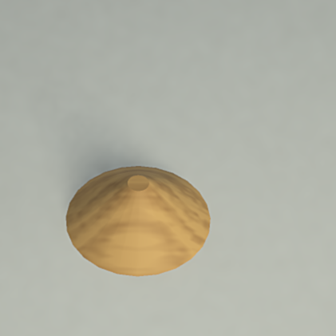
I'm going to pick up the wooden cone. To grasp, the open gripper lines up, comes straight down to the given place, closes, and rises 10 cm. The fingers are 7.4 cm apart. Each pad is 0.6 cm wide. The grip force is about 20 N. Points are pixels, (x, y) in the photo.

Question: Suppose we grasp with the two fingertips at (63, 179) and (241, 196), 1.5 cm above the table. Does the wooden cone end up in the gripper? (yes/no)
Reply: no
